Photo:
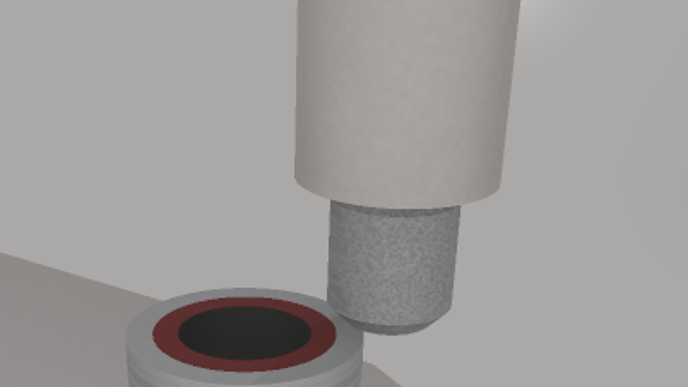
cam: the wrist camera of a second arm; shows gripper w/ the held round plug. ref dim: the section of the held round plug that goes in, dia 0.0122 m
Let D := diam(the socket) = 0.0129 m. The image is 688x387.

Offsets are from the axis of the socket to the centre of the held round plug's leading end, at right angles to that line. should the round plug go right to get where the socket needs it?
no
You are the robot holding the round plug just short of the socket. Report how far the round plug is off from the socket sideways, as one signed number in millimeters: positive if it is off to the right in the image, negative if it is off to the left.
+14 mm
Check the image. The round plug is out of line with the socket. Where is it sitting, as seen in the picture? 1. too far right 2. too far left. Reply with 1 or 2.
1
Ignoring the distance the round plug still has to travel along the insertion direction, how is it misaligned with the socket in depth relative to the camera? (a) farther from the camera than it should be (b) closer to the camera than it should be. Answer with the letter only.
a
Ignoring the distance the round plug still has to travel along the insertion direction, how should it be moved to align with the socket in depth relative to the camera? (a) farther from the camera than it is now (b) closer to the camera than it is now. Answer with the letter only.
b
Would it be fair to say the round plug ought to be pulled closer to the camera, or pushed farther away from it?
pulled
